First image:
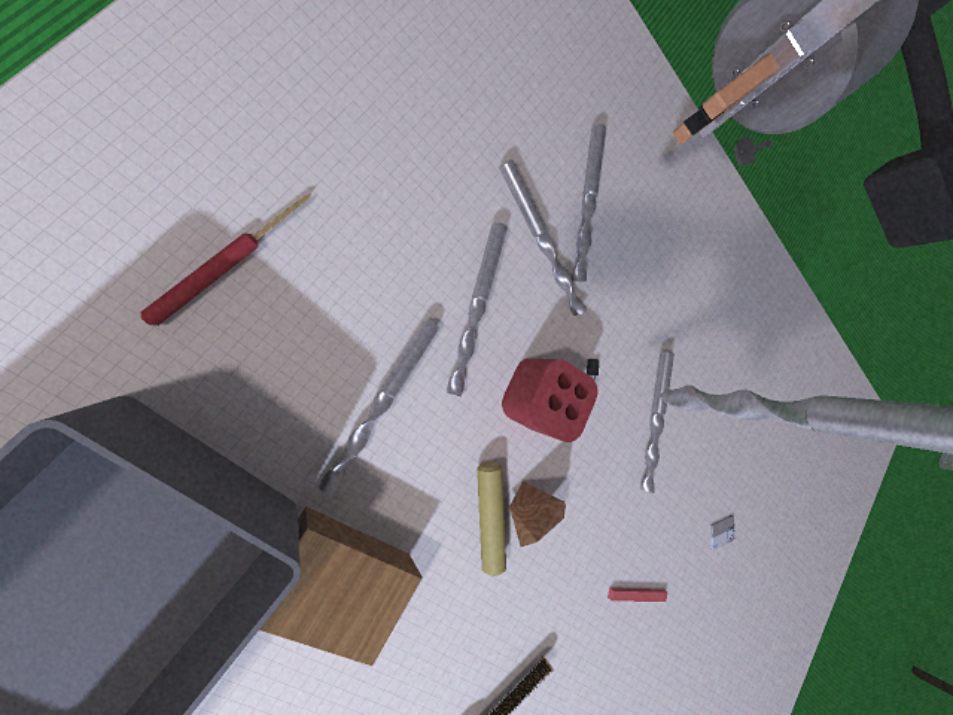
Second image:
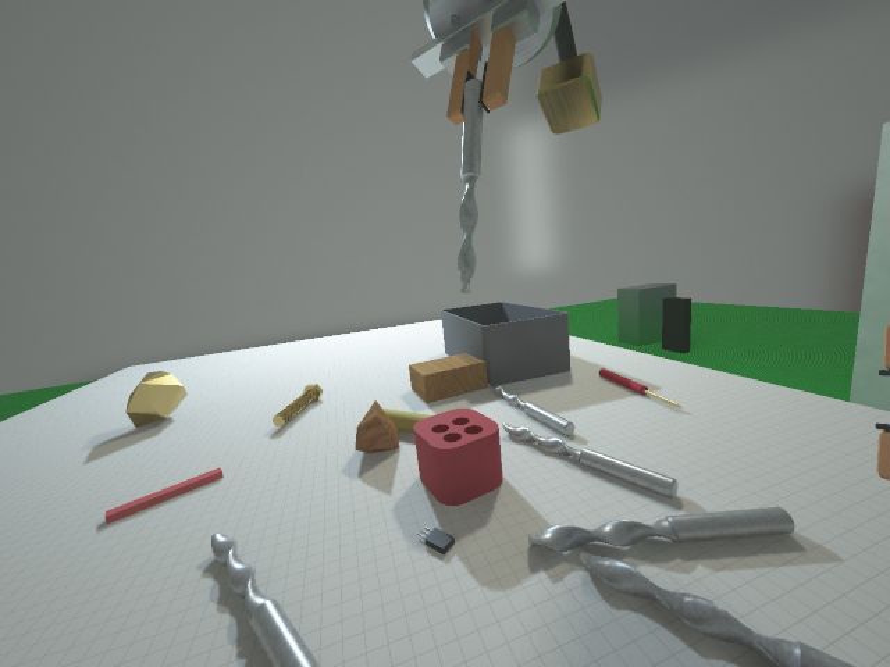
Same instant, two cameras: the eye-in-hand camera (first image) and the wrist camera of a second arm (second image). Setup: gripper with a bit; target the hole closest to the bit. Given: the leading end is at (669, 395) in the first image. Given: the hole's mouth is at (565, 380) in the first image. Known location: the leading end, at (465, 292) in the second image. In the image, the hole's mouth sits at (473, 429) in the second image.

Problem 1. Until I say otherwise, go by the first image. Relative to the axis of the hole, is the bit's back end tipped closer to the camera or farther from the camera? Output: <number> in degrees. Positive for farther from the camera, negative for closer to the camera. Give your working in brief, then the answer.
If it were straight, the bit would be seen about 50° from end-on
It's seen about 38° from end-on
Its back end leans 50 - 38 = 12° closer to the camera, so its leading end points farther from the camera
Answer: -12
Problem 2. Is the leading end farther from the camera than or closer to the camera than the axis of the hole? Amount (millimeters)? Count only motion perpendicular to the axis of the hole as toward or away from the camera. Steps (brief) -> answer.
The first image: leading end at (669, 395), hole at (565, 380)
The second image: leading end at (465, 292), hole at (473, 429)
Let g be the gap along the axis, d the offset away from the first image's camera, and s the offset downward in the first image
s ≈ 0.1 mm
In the first image it looks 46.2 mm out along the axis: 0.61 g + 0.8 d = 46.2
In the second image it looks 75.4 mm out along the axis: 0.89 g - 0.35 d + 0.29 s = 75.4
Solving: g = 82.6 mm, d = -5.2 mm
Answer: closer, 5.2 mm
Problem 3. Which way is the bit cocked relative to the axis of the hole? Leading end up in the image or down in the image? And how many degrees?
down, 1°
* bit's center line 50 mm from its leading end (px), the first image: (774, 407)
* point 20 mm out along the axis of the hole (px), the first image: (585, 383)
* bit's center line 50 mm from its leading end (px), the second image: (469, 203)
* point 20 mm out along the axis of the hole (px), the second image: (470, 398)
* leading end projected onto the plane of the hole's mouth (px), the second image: (477, 426)
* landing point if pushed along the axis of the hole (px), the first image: (559, 380)
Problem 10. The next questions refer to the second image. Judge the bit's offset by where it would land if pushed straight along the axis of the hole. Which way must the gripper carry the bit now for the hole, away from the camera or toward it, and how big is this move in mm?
Toward the camera, 3.7 mm.
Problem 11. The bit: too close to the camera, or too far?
Too far
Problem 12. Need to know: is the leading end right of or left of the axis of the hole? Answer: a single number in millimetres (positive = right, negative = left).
2.9
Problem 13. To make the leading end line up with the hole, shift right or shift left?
left
